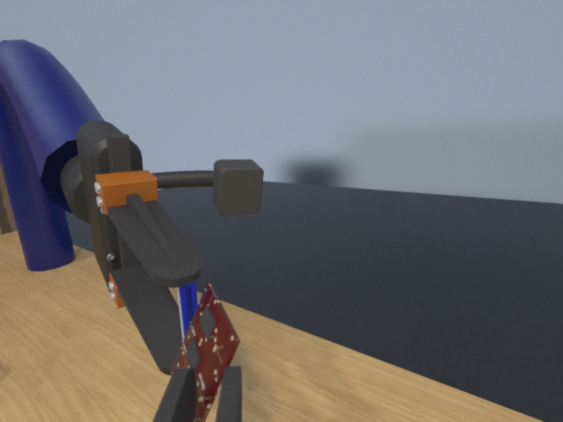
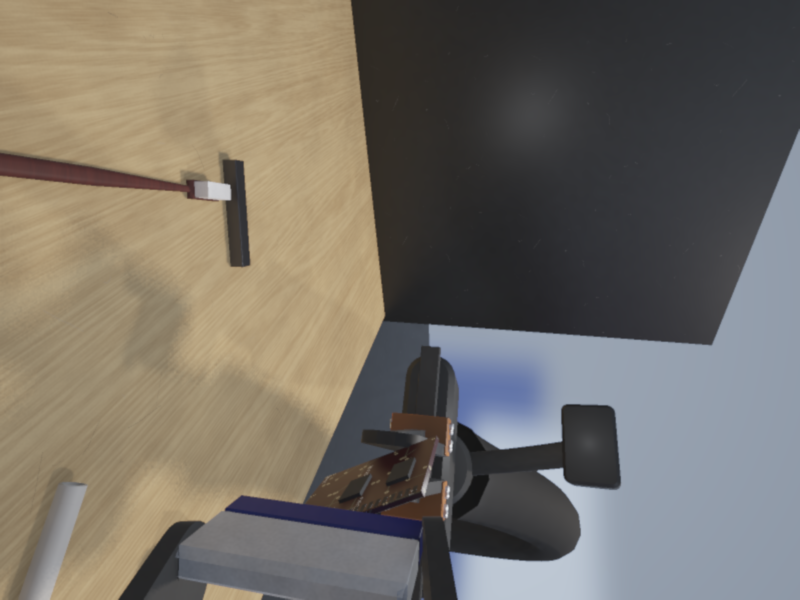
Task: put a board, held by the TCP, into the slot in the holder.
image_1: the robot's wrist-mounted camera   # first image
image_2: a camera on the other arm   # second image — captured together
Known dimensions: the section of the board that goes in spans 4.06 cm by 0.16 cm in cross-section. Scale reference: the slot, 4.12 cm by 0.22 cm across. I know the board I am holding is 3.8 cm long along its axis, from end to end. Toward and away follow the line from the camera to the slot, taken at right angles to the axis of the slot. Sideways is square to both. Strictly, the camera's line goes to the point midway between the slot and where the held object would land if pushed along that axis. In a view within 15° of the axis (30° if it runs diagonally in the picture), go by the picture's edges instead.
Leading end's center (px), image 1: (190, 326)
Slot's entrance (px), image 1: (192, 330)
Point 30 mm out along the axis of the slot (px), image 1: (205, 384)
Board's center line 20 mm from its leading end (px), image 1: (200, 359)
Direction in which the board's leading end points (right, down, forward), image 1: [-0.43, -0.26, 0.86]
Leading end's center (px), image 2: (345, 521)
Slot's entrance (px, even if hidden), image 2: (328, 520)
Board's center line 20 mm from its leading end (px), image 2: (366, 483)
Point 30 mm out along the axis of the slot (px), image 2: (362, 471)
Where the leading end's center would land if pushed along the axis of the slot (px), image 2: (343, 525)
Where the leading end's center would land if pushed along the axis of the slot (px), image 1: (189, 323)

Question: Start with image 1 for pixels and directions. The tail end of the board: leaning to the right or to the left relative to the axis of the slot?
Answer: Right

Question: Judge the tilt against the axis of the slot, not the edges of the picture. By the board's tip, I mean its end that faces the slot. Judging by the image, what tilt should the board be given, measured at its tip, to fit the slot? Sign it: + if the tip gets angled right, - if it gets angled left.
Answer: 2.1°

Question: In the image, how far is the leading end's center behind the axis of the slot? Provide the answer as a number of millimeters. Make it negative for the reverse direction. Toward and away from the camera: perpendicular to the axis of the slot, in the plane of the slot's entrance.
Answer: -4

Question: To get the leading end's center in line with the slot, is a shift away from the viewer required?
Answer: Yes

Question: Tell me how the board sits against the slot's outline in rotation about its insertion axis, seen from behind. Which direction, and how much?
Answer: Clockwise, 26.1 degrees

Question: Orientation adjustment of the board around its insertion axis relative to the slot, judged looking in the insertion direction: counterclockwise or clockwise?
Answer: counterclockwise

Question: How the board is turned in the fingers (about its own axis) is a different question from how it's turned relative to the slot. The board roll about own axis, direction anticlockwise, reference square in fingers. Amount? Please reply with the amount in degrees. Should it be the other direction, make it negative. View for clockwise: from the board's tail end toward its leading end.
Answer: -26.5
